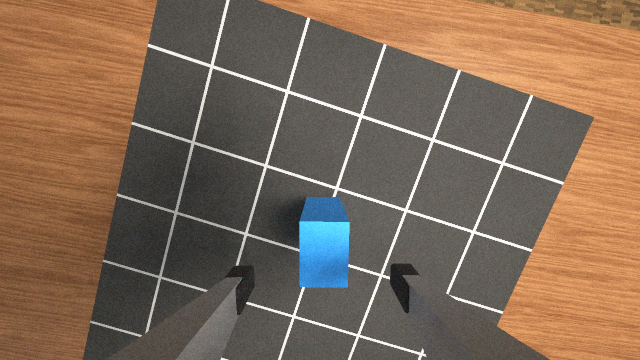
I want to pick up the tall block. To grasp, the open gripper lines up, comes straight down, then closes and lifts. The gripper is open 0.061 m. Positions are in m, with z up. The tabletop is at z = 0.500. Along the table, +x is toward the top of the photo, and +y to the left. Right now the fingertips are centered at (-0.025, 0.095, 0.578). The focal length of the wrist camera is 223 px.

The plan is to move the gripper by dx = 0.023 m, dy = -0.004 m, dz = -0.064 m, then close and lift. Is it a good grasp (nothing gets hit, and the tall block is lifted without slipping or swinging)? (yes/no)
yes

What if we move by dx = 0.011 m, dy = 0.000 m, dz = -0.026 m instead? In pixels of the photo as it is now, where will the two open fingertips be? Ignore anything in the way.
(267, 231) and (376, 229)
